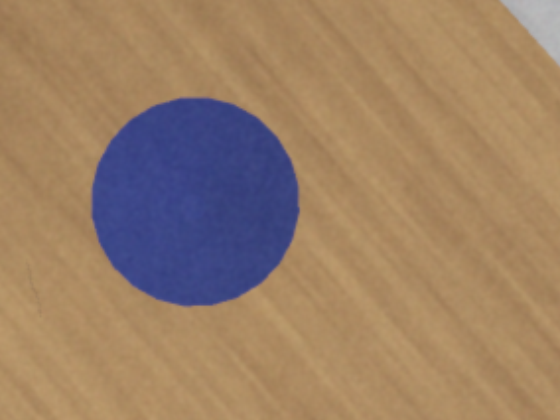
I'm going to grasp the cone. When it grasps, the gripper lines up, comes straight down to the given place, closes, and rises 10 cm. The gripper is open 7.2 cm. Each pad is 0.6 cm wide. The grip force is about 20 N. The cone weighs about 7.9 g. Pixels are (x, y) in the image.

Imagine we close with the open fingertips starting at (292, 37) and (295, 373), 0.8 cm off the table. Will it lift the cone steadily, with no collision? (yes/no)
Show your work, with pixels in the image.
Way in: clear.
Between the pads: nothing. They close 0.4 cm short of it.
Answer: no
